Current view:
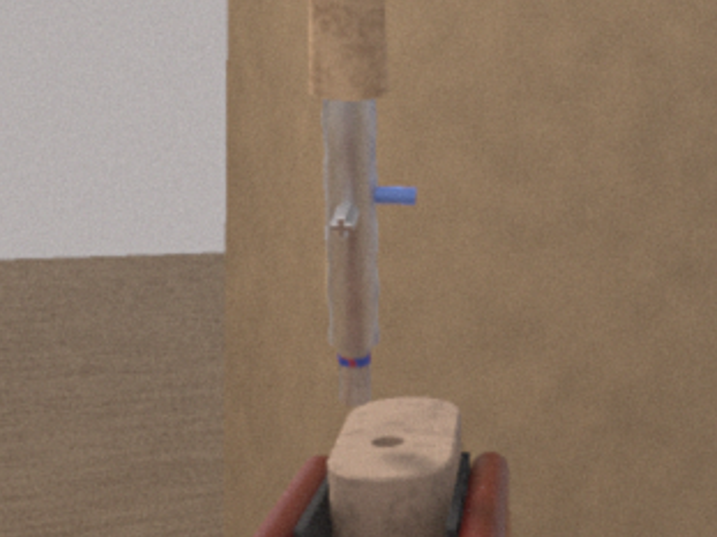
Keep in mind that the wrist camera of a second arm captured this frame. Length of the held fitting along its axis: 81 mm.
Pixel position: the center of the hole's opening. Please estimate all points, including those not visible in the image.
[388, 441]

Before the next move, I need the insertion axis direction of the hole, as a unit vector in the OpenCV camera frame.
[0.03, 0.97, 0.26]

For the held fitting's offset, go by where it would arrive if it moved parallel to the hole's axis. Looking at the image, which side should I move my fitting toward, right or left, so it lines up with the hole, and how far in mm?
Right, 3 mm

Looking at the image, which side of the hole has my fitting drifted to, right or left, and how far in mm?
Left, 3 mm

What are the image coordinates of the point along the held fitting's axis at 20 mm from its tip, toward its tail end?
[351, 231]

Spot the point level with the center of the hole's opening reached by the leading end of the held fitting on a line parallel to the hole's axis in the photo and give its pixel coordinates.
[357, 443]

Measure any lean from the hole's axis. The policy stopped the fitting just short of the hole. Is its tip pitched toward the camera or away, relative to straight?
Its tip is pitched away from the camera.

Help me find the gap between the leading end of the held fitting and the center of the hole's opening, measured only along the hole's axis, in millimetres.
5 mm

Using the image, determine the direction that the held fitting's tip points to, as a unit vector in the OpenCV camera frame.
[-0.03, 0.90, 0.44]

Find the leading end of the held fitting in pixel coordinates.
[355, 399]

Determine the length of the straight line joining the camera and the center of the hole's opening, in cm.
14.2 cm

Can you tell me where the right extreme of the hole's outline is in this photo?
[405, 440]

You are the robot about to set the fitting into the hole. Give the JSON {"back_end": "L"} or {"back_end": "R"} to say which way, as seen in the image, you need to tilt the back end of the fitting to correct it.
{"back_end": "L"}

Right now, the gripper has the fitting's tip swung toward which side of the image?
Left
